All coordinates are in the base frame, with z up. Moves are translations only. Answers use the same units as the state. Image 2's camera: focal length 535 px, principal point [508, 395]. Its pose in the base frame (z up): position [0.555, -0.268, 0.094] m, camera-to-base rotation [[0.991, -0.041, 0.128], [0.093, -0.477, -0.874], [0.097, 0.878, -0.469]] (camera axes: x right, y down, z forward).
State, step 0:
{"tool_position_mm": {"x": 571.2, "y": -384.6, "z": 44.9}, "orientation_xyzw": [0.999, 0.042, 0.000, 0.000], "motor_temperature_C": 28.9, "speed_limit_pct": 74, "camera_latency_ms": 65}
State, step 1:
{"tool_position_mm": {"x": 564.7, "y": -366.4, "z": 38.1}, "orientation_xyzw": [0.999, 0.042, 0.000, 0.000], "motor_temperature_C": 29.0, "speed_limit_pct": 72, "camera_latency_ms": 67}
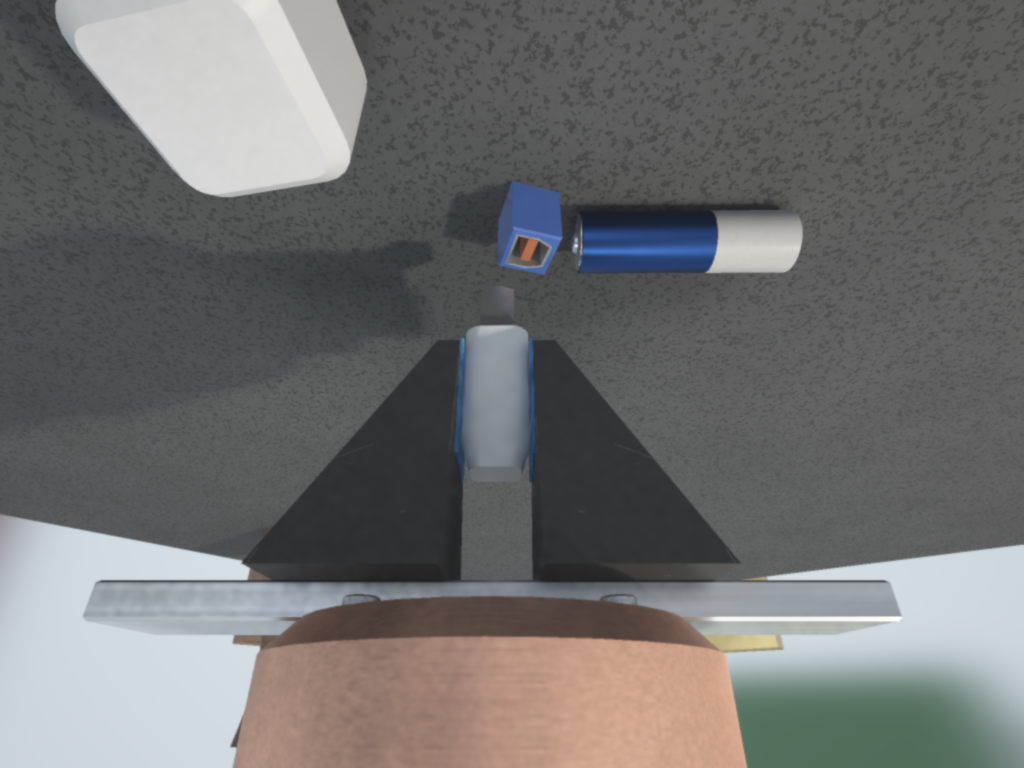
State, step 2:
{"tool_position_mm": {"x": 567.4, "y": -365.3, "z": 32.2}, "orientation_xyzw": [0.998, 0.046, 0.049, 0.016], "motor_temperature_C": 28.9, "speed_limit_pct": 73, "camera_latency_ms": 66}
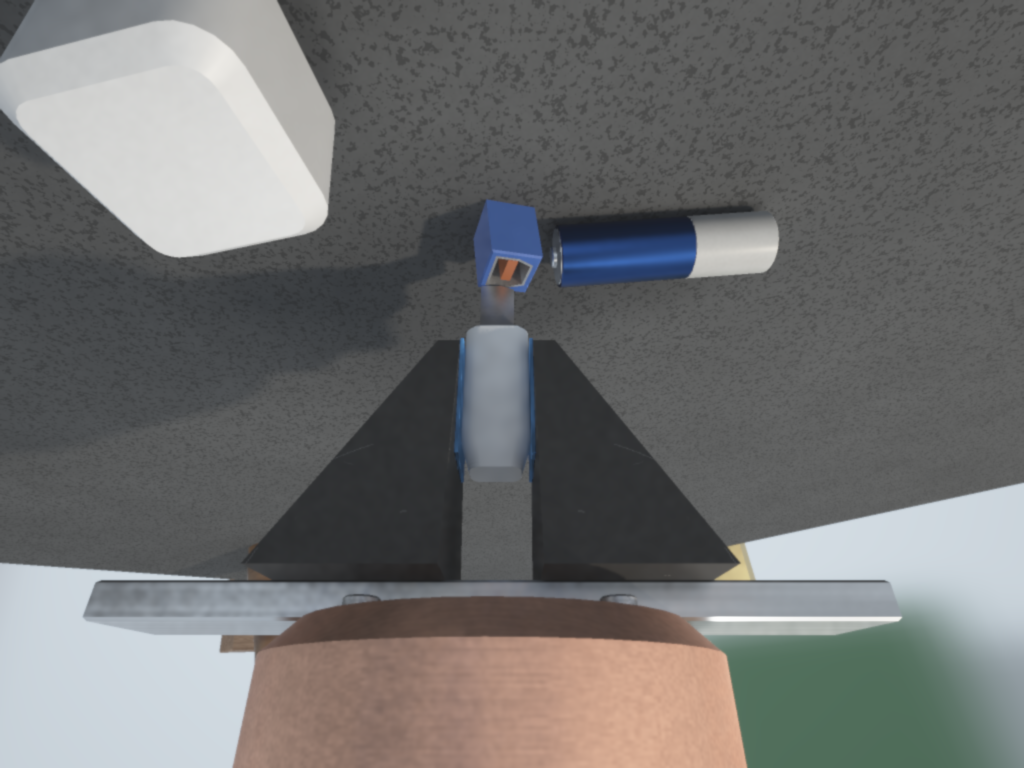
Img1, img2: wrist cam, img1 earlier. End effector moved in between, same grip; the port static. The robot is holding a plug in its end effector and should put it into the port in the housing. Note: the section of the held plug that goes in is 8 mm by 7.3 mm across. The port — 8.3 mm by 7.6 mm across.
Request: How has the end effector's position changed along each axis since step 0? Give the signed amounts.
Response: {"x": -3.8, "y": 19.3, "z": -12.7}
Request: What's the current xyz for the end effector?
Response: {"x": 567.4, "y": -365.3, "z": 32.2}
